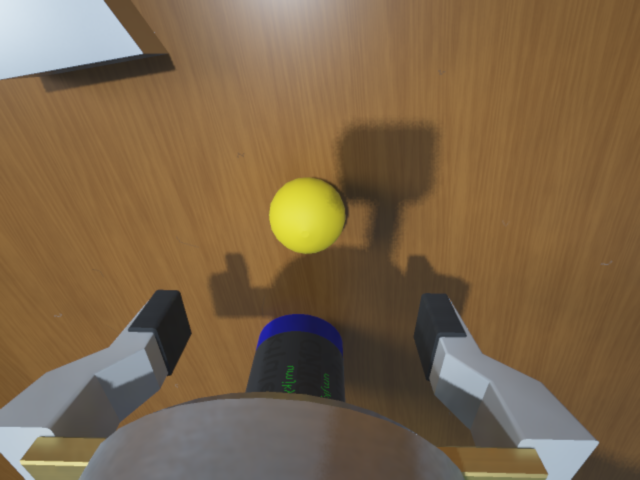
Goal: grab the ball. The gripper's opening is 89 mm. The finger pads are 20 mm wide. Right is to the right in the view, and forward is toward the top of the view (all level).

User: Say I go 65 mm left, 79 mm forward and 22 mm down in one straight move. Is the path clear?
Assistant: Yes.
